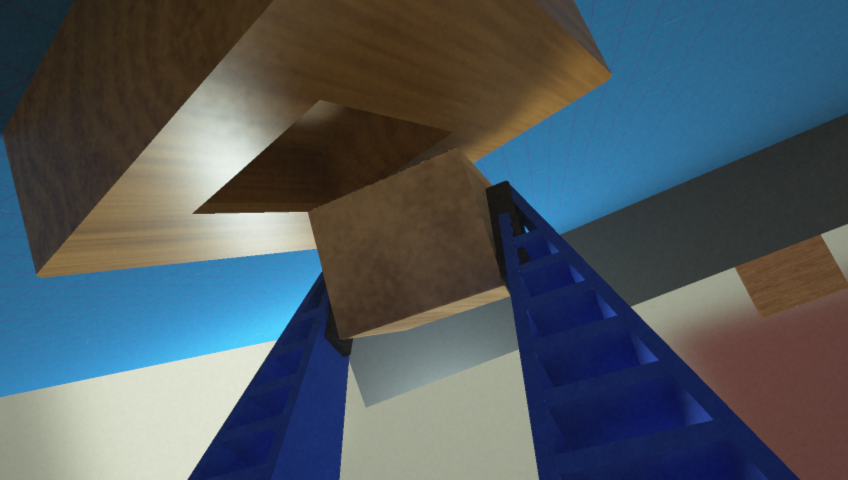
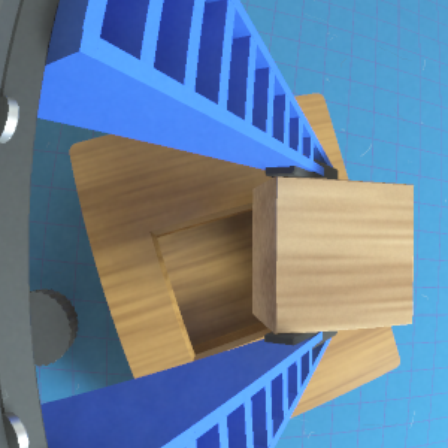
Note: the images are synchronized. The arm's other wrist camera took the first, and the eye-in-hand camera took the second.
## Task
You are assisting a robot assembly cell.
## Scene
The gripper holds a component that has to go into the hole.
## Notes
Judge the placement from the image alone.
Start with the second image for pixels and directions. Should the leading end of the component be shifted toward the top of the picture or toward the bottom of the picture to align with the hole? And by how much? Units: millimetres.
9 mm down

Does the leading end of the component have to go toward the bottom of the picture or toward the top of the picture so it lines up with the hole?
down

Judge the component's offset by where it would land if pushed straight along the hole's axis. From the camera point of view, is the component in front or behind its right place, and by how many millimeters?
Behind, 28 mm

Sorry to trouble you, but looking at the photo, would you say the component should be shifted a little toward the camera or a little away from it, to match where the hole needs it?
toward

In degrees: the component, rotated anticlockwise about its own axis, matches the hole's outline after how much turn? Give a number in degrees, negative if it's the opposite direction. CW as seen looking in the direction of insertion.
16.9

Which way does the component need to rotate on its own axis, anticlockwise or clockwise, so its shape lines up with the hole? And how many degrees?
16.9 degrees anticlockwise

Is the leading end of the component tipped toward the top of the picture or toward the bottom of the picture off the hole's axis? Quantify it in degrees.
3.9 degrees up

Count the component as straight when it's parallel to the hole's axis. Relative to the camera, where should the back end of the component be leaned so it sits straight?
Away from the camera

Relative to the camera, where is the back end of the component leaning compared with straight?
Toward the camera
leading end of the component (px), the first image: x=410, y=197
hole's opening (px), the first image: x=330, y=170
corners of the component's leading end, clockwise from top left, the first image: x=307, y=210, x=457, y=145, x=494, y=186, x=377, y=232
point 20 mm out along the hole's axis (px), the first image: x=356, y=241
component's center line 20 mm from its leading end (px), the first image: x=428, y=259
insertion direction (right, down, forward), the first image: [-0.37, -0.91, 0.18]
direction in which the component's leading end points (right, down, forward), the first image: [-0.29, -0.93, 0.22]
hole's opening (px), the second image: x=233, y=277
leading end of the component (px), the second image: x=311, y=251
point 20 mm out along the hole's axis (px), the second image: x=246, y=279
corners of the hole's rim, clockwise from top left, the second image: x=156, y=235, x=272, y=202, x=306, y=315, x=195, y=356
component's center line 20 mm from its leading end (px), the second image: x=330, y=253
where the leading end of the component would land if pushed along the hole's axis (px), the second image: x=303, y=252
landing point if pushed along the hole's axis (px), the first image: x=400, y=174
